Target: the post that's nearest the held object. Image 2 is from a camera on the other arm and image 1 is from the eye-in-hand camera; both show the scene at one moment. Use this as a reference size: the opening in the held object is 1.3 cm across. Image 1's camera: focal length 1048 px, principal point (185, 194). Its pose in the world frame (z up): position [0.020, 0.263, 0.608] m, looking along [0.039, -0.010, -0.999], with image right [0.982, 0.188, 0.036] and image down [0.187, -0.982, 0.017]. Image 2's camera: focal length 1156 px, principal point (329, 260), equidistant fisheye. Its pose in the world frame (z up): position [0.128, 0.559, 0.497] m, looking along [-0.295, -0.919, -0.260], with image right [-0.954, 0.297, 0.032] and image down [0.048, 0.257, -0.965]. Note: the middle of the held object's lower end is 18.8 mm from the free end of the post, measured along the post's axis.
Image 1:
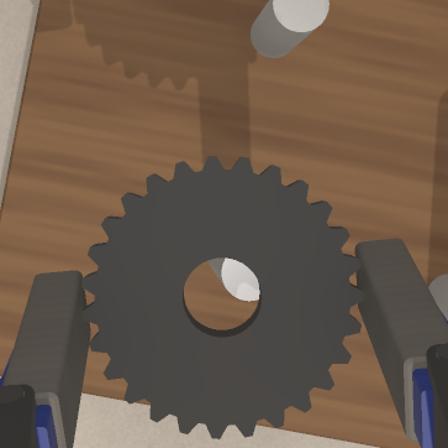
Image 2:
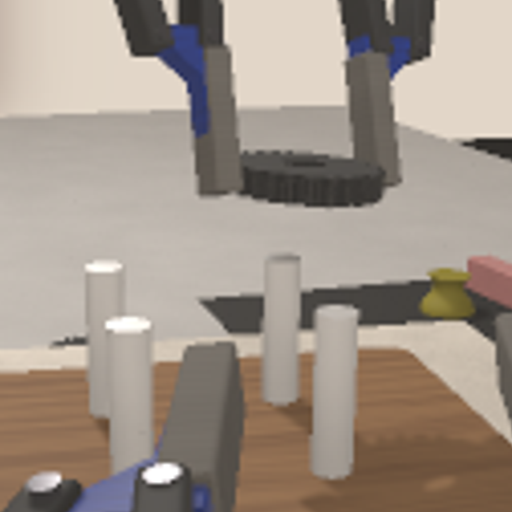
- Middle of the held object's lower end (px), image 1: (221, 292)
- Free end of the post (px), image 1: (249, 272)
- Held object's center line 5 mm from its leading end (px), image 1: (222, 295)
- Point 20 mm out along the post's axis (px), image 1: (261, 283)
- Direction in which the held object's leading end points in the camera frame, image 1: [0.02, -0.02, 1.00]
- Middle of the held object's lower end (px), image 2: (302, 191)
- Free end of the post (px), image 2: (282, 258)
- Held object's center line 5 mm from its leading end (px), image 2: (303, 174)
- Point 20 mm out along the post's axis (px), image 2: (284, 190)
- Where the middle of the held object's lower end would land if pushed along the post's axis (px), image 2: (300, 254)
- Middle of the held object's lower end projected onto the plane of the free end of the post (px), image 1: (214, 281)
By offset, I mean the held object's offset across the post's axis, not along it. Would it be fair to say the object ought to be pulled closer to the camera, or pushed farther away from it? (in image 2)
pulled
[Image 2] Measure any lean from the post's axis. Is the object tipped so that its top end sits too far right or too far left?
right
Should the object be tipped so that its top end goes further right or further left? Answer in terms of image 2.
left
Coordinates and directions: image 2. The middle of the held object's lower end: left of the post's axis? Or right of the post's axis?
Right
